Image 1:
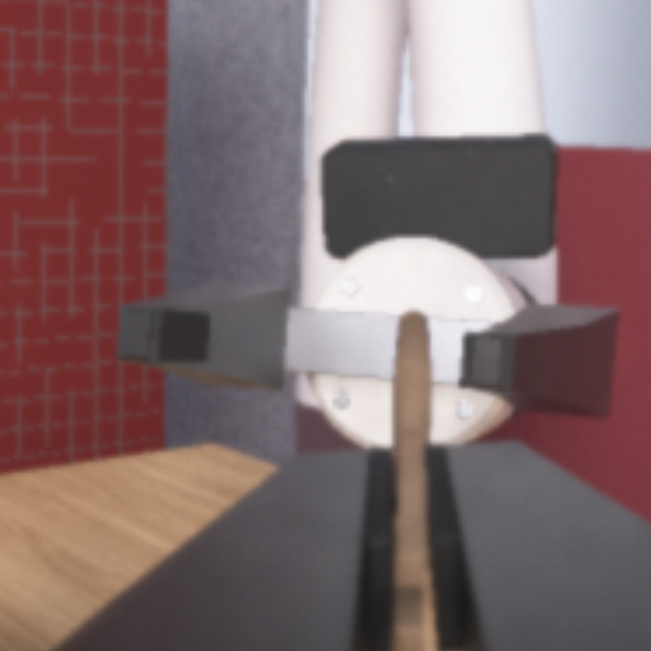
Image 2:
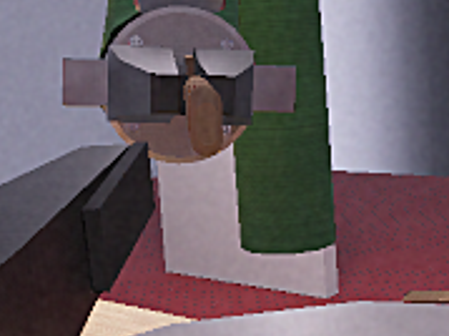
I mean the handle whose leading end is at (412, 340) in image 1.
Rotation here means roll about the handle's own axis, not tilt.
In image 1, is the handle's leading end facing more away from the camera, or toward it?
Away

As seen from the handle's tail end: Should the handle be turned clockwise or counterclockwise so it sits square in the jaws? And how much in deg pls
Counterclockwise, 4 degrees
